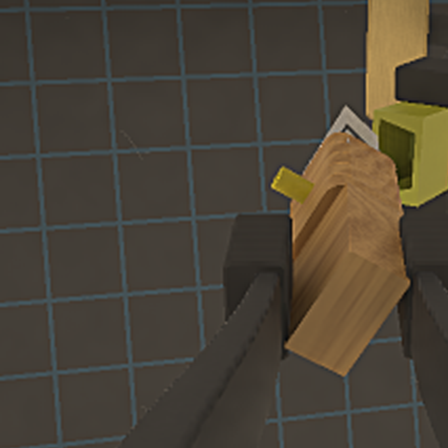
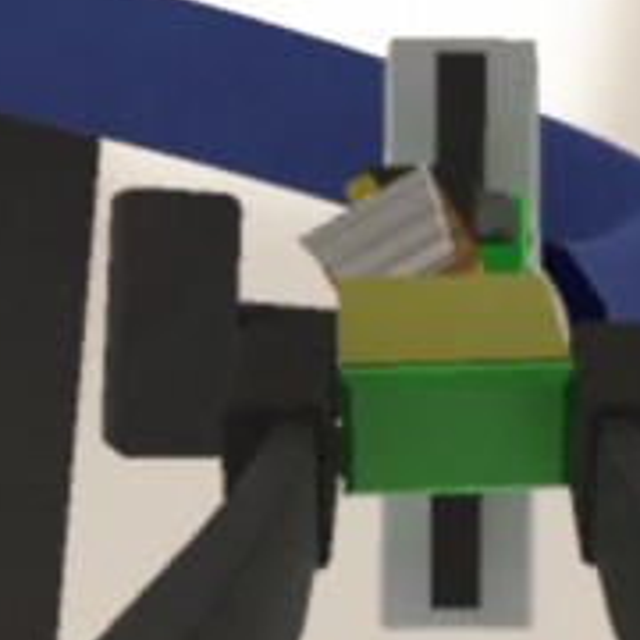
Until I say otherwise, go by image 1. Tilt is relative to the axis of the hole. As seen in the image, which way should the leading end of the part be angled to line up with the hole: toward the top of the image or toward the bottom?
bottom
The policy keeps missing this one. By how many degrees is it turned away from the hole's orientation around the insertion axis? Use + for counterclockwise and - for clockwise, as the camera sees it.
-30°
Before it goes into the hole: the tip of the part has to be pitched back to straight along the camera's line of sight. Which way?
Toward the lens
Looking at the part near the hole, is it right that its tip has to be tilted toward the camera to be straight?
Yes
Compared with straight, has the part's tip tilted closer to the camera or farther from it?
Farther from the camera.
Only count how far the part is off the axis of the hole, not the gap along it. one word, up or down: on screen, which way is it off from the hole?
up
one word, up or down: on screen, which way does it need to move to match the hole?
down
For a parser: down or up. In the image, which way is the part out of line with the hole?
up
